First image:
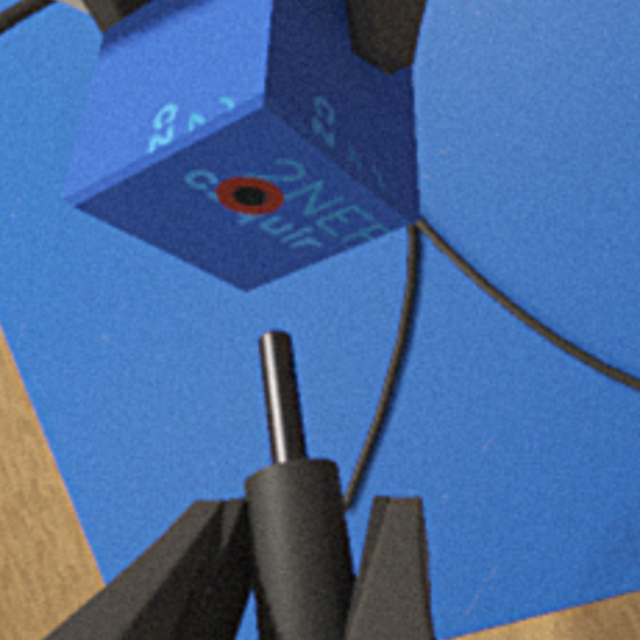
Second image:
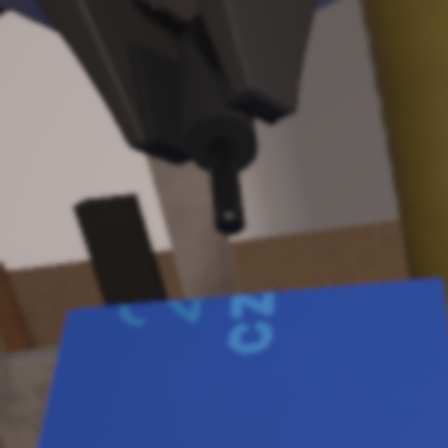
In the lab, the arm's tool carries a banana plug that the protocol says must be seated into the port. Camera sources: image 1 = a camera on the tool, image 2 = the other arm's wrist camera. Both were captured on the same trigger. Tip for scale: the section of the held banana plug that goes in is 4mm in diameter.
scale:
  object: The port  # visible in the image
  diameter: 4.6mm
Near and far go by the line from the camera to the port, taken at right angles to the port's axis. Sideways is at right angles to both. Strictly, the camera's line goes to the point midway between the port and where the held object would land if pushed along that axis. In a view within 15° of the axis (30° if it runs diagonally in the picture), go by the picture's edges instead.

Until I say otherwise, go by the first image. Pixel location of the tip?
(274, 335)
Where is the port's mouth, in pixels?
(250, 196)
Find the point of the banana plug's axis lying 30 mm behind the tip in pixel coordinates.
(305, 586)
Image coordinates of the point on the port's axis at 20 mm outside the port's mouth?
(238, 323)
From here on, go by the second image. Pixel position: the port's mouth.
(259, 361)
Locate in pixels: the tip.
(230, 227)
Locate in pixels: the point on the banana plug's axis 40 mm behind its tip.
(213, 66)
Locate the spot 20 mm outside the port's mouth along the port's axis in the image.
(265, 233)
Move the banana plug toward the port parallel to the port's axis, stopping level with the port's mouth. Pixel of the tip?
(218, 371)
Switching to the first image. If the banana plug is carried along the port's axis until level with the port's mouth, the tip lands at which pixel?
(283, 188)
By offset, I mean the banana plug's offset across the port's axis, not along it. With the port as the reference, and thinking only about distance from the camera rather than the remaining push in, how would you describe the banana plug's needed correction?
Further from the camera
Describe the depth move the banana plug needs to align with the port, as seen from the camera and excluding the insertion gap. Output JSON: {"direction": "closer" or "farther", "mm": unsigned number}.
{"direction": "farther", "mm": 3}
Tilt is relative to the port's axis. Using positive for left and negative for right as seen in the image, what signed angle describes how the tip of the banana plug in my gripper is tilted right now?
9°
